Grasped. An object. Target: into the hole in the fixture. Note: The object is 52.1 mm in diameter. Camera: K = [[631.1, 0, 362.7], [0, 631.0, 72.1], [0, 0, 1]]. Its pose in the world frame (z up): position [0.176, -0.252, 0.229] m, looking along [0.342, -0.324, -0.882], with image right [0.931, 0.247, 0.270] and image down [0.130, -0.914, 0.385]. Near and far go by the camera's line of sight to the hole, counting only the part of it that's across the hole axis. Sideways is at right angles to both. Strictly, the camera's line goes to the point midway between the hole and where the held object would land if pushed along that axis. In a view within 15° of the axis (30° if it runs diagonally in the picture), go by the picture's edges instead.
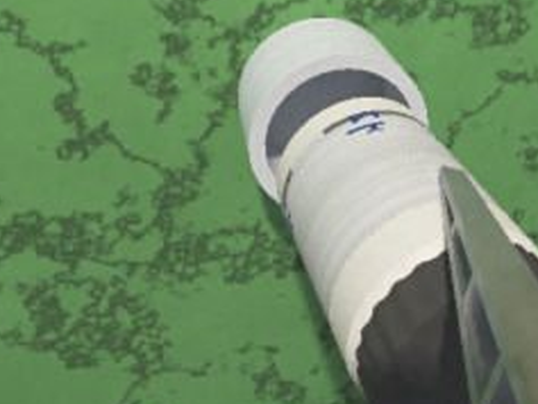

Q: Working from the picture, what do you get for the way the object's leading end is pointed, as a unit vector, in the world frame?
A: [-0.09, 0.01, -1.00]
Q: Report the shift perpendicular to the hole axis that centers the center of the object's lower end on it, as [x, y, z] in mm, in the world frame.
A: [0.4, 0.2, 0.0]
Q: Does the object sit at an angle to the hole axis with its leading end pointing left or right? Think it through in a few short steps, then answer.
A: Leading end at [354, 167]
50 mm back along its center line: [420, 271]
If it were straight, that would be at [405, 270]
The difference has a component of 13.1 px right
At about 3.96 px/mm, that's 13.1 / 3.96 = 3.3 mm
Its back end leans asin(3.3 / 50) = 4° that way, so its leading end points left
=> Left
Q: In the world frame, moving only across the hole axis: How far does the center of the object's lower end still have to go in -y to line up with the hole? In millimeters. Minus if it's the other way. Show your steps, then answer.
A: Move right ≈ 0.5 mm, along [0.80, 0.60, 0.00]
Move away from the camera ≈ 0.1 mm, along [0.60, -0.80, 0.00]
y: 0.5 × 0.6 + 0.1 × -0.8 = 0.2 mm
=> -0.2
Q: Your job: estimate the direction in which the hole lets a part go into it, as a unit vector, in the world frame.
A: [0.00, 0.00, -1.00]
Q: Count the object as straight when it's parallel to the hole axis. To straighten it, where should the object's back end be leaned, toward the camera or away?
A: It should be leaned toward the camera.
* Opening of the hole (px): [341, 139]
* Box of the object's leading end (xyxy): [281, 100, 421, 229]
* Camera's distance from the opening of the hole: 22.1 cm
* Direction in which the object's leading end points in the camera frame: [-0.35, -0.40, 0.85]
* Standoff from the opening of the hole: 18.8 mm
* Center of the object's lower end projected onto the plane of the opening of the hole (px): [340, 139]
